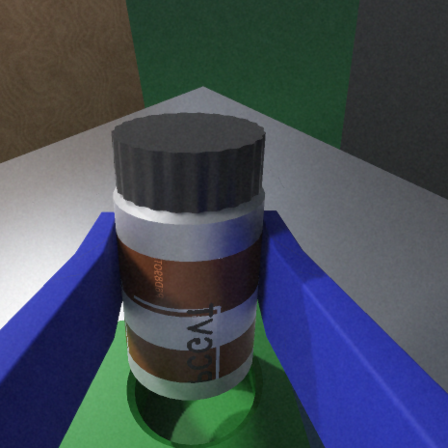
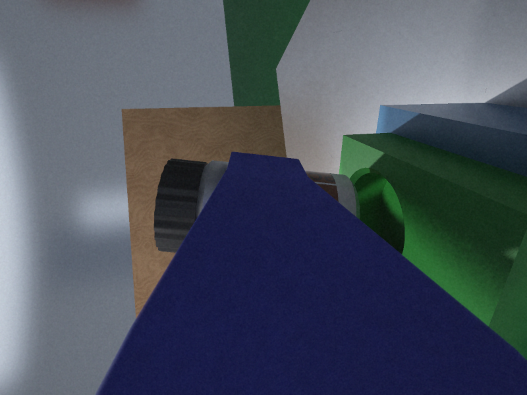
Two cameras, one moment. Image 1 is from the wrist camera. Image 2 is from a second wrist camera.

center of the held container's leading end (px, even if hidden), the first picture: (190,355)
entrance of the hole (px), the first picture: (194,379)
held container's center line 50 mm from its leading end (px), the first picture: (189,188)
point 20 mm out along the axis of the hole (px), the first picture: (186,337)
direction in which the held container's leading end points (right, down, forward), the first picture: [0.00, 0.89, 0.45]
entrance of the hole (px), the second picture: (368,220)
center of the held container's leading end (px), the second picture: (343,221)
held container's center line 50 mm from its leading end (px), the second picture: (206,208)
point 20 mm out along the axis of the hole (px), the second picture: (318,227)
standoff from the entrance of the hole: 9.5 mm
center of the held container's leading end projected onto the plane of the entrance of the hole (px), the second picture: (366,218)
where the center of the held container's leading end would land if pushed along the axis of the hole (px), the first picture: (194,374)

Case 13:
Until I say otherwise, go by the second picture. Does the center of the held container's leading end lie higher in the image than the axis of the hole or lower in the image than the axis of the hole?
higher

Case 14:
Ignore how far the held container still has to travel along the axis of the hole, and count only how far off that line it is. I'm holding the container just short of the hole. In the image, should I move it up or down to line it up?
down

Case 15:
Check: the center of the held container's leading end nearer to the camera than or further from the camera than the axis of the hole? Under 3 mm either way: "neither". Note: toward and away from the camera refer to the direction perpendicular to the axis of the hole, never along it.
neither

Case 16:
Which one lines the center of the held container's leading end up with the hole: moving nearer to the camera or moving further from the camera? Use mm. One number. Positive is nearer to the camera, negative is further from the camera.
1.2

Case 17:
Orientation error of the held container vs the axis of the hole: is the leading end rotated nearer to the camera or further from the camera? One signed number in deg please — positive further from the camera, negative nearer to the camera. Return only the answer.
-7

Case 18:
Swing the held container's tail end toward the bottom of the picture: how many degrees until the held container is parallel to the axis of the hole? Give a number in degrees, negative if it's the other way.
12

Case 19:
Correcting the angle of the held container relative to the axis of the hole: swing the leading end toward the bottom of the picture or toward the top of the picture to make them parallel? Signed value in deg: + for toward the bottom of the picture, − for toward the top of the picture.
-12
